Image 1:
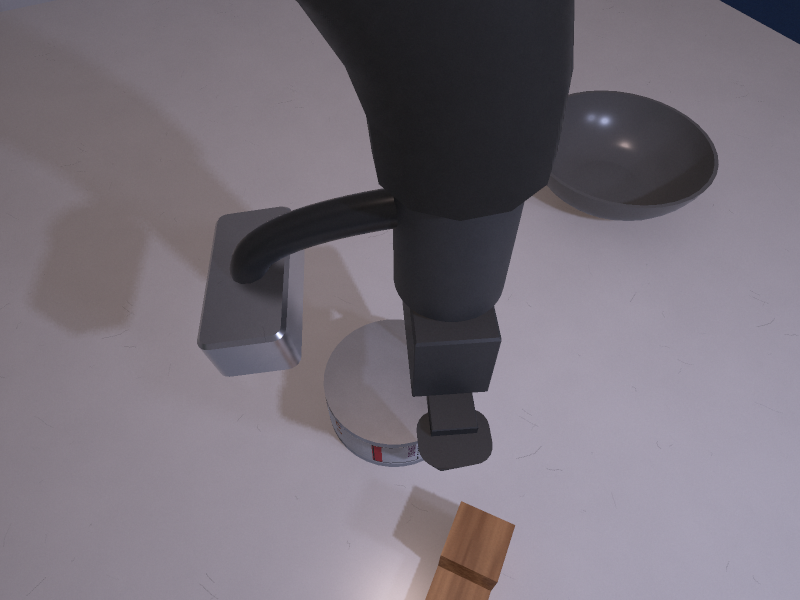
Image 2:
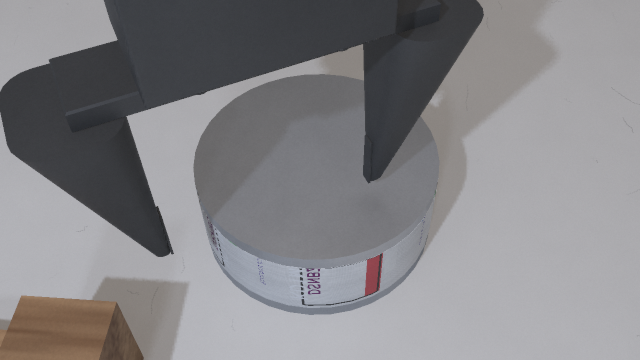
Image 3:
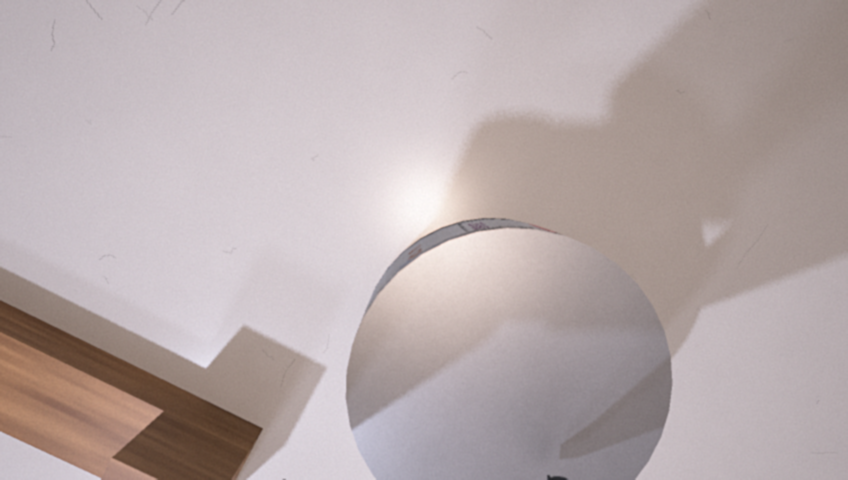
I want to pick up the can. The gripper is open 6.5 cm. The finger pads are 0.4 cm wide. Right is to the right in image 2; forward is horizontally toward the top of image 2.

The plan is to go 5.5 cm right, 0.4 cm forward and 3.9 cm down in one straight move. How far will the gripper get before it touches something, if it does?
About 1.2 cm
